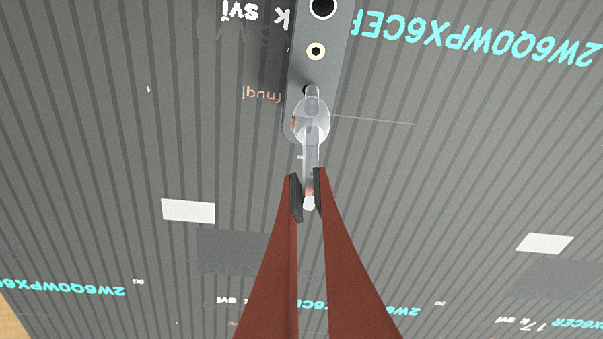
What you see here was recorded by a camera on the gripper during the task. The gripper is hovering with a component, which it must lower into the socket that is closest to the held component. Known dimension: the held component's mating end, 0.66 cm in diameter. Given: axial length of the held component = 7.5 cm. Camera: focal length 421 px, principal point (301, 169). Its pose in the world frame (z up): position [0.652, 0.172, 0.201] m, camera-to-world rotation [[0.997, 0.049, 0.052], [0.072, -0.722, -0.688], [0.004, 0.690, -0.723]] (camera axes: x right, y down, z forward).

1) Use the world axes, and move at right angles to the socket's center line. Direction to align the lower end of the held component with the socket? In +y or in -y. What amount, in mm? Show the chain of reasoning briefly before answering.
Move right ≈ -1.2 mm, along [0.99, 0.12, 0.00]
Move away from the camera ≈ 0.4 mm, along [0.12, -0.99, 0.00]
y: -1.2 × 0.12 + 0.4 × -0.99 = -0.5 mm
Final answer: -y, 0.5 mm
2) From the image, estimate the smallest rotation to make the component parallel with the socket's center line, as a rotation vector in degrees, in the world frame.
[2, 2, 0]
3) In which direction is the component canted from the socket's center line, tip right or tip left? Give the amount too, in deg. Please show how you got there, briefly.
Tip at (312, 90)
50 mm back along its center line: (310, 157)
If it were straight, that would be at (314, 160)
The difference has a component of 4.2 px left
At about 2.54 px/mm, that's 4.2 / 2.54 = 1.7 mm
Its rear end leans asin(1.7 / 50) = 2° that way, so its tip points right
Final answer: right, 2°
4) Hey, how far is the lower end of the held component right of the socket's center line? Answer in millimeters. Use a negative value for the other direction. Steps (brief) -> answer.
Tip at (312, 90), socket at (309, 90)
Gap along the axis ≈ 0.3 mm
Pushed straight in, it lands at (312, 89)
Its miss has a component of 2.6 px right
Scale that way ≈ 2.08 px/mm
Offset = 2.6 / 2.08 = 1.2 mm
Final answer: 1.2
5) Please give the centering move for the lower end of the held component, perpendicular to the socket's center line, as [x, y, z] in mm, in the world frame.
[-1.2, -0.6, 0.0]
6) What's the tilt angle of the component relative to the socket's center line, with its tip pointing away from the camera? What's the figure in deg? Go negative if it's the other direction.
2
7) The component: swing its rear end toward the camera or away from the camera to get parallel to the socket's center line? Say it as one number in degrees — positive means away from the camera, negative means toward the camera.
2
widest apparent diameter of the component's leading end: 14 px
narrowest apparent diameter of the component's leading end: 12 px
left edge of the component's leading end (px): (305, 90)
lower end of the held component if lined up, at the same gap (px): (309, 90)
